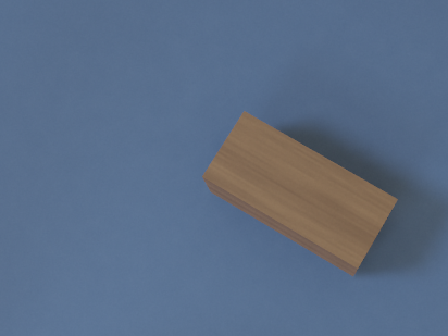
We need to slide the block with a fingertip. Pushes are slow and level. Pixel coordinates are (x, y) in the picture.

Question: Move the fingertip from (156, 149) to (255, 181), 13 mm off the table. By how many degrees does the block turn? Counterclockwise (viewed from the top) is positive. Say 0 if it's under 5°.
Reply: 0
